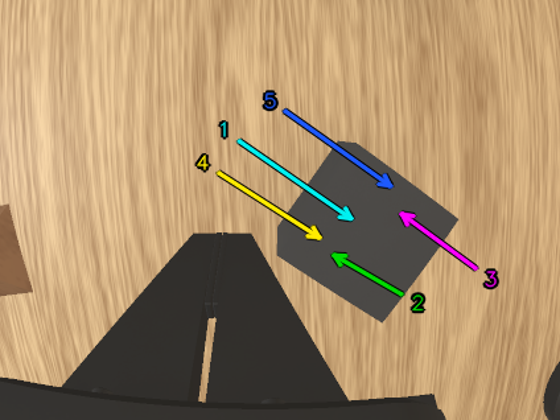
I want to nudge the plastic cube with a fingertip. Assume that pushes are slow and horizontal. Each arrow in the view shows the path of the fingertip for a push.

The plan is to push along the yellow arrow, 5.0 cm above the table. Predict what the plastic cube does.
It slides, and turns counterclockwise by about 20° (seen from above).

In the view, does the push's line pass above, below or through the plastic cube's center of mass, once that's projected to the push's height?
Below it

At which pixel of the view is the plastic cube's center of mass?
[359, 224]

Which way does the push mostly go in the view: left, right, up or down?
right

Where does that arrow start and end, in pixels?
From [218, 173] to [319, 237]
